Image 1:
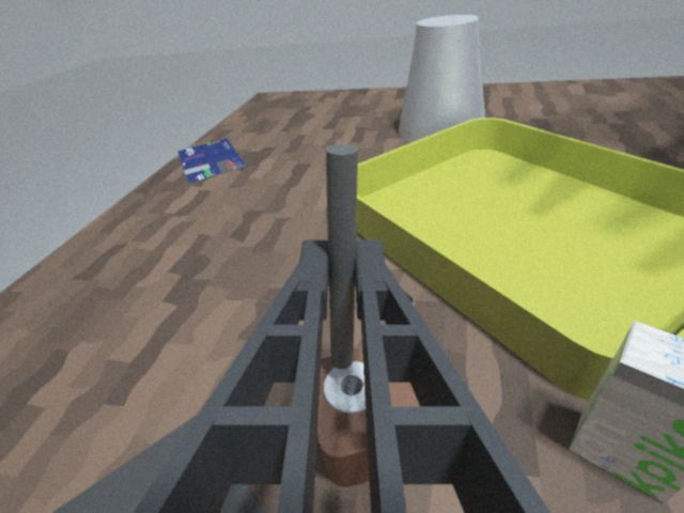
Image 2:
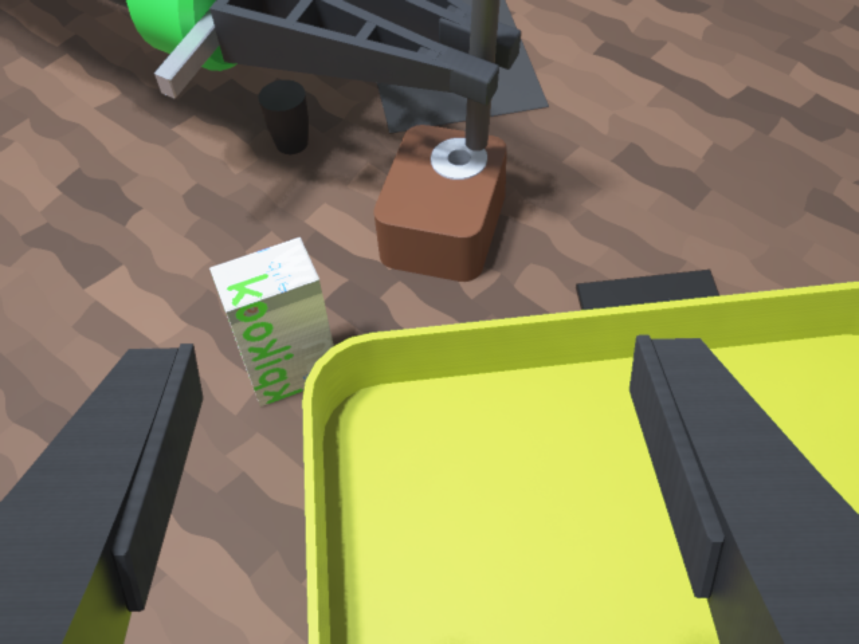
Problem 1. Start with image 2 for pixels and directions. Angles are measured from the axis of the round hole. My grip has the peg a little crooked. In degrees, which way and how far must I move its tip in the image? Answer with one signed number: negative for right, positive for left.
-2°
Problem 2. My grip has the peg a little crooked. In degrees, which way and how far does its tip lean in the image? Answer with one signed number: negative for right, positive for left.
2°
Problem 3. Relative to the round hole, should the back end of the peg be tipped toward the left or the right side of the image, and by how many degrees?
Toward the left side, 2 degrees
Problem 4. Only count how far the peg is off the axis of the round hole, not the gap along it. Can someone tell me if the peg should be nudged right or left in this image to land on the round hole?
It should be nudged left.
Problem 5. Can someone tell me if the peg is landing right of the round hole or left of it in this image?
It's landing right of it.
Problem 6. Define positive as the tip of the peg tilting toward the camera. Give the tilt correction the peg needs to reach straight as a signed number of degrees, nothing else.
8
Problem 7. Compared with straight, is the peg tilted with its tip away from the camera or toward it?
It's tilted with its tip away from the camera.
